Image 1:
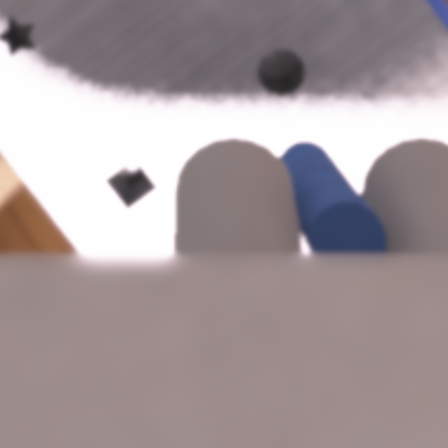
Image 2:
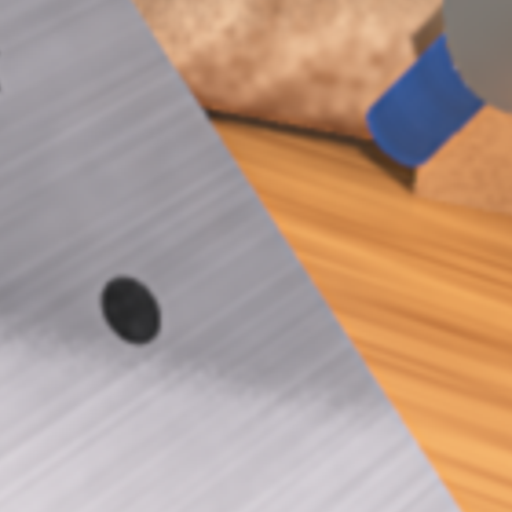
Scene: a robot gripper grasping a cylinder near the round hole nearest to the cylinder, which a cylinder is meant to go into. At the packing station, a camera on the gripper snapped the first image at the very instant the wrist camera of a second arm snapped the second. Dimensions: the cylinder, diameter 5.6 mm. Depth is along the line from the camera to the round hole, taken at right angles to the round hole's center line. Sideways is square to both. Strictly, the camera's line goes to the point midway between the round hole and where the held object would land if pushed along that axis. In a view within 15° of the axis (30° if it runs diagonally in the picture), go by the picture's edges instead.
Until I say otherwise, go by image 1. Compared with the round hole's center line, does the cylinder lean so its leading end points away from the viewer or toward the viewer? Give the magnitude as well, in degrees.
Away, 12°

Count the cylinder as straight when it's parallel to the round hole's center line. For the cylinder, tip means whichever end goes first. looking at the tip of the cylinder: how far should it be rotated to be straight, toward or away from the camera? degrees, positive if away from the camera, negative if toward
-12°
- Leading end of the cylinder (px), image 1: (305, 169)
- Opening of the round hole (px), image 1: (281, 72)
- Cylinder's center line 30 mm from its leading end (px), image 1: (344, 236)
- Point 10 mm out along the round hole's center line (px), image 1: (288, 97)
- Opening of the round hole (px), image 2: (131, 310)
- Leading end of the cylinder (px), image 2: (398, 134)
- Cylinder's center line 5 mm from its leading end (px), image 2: (444, 89)
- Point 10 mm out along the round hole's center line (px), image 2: (205, 262)
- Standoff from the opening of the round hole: 33 mm
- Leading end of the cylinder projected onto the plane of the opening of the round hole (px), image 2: (129, 309)
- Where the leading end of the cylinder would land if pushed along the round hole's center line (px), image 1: (280, 72)

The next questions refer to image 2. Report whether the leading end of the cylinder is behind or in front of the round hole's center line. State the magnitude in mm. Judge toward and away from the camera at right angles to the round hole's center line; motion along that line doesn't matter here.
0 mm

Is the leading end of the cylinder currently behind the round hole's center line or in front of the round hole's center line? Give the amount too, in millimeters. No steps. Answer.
0 mm

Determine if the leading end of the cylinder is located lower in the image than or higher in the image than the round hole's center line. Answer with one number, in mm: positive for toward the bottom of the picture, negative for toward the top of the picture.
0

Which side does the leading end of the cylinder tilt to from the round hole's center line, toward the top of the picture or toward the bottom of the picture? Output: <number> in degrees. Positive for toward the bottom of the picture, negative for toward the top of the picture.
10
